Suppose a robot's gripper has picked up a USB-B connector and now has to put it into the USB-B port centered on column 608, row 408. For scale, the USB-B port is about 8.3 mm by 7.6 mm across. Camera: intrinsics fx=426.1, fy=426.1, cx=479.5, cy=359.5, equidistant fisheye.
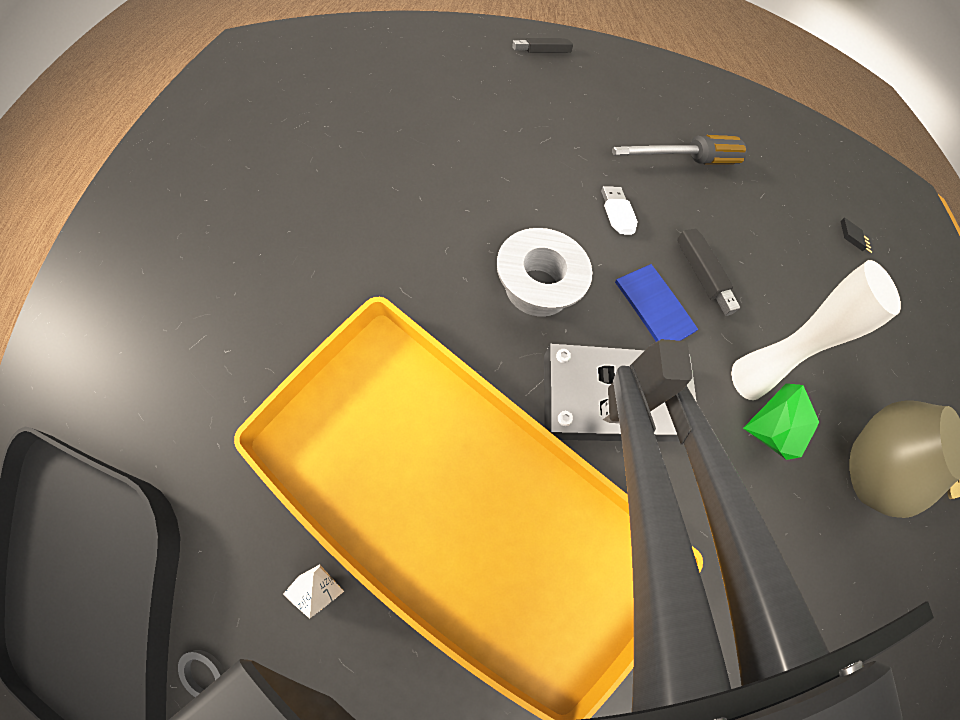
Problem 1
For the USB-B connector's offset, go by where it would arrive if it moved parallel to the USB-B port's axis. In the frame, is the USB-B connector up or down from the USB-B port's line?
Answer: It's down from the line in the frame.
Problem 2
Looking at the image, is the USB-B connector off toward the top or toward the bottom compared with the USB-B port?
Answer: It's off toward the bottom of the image.
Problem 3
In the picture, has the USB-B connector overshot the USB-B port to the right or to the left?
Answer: It has overshot to the left.
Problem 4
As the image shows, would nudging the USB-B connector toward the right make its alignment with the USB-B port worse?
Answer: No
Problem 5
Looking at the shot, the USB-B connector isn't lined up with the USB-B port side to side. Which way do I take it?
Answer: Right
